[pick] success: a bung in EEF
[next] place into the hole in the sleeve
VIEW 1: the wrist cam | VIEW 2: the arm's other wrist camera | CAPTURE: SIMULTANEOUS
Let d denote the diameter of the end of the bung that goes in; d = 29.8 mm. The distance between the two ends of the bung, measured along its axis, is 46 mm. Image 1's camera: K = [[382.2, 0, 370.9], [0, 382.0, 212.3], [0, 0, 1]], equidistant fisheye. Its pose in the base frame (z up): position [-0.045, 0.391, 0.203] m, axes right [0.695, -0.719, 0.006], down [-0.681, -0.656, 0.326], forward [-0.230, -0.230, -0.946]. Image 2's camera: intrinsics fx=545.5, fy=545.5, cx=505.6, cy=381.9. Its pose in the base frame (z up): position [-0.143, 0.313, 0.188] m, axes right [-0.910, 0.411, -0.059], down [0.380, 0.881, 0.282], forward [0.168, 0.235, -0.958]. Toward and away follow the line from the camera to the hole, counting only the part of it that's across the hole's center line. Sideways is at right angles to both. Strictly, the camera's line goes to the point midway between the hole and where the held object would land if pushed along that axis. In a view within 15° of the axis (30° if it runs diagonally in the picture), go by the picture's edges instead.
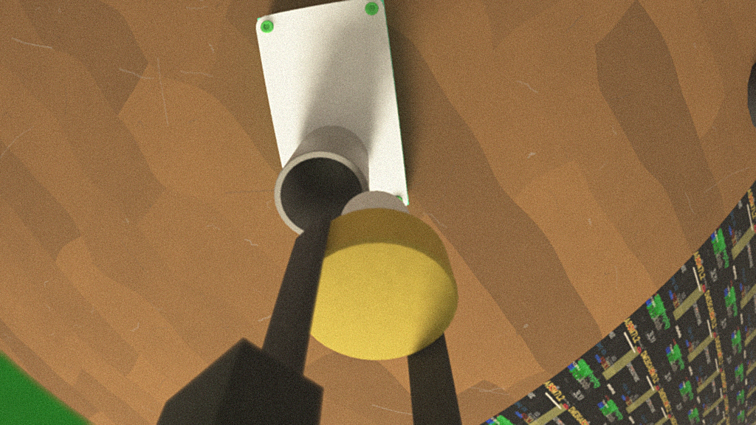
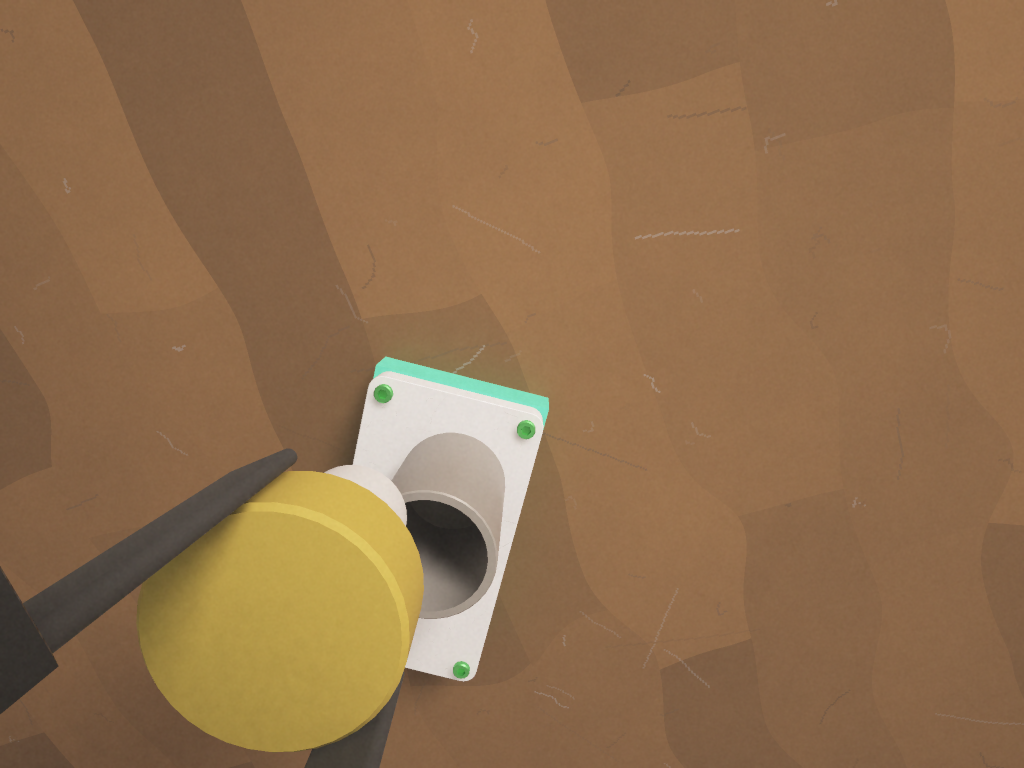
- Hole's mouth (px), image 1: [321, 197]
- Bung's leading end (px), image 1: [375, 222]
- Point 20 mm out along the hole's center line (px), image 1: [314, 220]
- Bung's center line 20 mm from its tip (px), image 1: [376, 253]
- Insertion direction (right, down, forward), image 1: [-0.02, -0.40, 0.92]
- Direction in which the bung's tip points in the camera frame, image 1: [0.00, -0.46, 0.89]
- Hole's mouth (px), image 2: [426, 557]
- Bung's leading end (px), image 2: [354, 515]
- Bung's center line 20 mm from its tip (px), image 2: [326, 555]
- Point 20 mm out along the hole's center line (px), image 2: [409, 605]
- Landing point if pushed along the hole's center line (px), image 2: [362, 504]
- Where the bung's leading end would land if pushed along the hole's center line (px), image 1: [375, 215]
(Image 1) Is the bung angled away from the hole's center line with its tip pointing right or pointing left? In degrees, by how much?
1° right
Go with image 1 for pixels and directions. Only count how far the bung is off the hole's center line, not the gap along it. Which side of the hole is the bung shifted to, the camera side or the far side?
The far side, 4.8 mm.
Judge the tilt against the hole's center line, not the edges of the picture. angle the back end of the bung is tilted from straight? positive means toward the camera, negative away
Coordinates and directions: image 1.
-4°
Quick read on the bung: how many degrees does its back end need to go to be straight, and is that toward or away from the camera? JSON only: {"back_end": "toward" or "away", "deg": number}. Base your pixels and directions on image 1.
{"back_end": "toward", "deg": 4}
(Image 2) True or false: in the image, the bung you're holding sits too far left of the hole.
True
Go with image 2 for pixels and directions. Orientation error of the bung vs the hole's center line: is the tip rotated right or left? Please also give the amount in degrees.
1° left
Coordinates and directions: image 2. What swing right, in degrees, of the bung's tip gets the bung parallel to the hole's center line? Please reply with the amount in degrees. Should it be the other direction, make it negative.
1
